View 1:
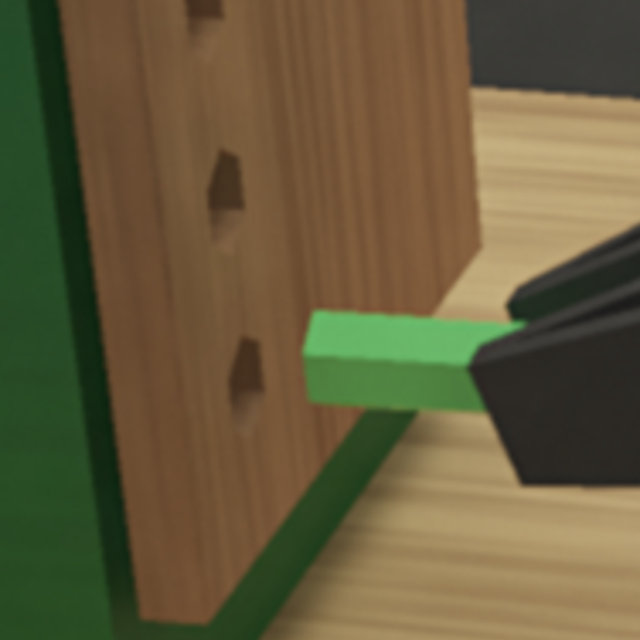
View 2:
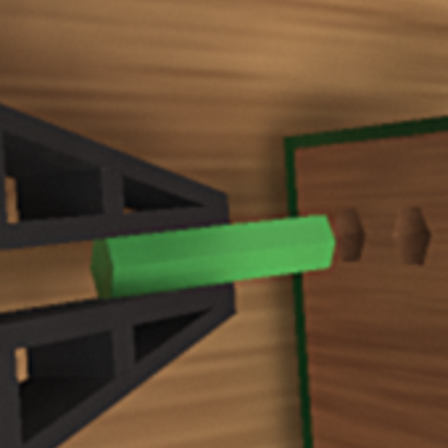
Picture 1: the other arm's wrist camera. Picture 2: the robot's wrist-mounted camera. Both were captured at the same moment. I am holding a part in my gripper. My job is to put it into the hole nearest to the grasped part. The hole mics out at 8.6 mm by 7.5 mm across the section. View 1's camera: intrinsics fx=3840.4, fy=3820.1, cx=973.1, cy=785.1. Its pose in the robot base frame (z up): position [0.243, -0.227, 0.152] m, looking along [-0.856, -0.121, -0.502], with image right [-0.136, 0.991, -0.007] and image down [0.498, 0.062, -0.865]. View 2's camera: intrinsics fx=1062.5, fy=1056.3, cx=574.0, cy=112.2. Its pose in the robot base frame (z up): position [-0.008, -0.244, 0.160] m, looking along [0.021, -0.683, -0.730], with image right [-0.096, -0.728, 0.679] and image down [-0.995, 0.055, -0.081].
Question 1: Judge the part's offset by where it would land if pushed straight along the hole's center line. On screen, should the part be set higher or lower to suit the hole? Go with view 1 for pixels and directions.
lower
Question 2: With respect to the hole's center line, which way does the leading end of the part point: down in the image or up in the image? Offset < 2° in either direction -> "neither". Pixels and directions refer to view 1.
neither
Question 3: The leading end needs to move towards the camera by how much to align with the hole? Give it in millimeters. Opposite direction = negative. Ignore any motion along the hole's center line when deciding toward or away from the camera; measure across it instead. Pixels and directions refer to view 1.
-0.9
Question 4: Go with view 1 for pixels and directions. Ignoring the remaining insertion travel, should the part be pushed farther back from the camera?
Yes.
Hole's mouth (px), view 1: [246, 386]
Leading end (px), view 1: [319, 358]
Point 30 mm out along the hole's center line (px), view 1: [624, 410]
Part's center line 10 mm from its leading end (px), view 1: [445, 366]
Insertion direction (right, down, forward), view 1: [-0.99, -0.08, 0.15]
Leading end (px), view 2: [319, 241]
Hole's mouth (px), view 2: [349, 235]
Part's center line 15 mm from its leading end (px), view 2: [210, 254]
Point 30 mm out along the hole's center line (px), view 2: [128, 261]
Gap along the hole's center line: 6.0 mm
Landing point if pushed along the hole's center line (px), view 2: [359, 236]
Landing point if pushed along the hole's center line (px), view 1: [244, 353]
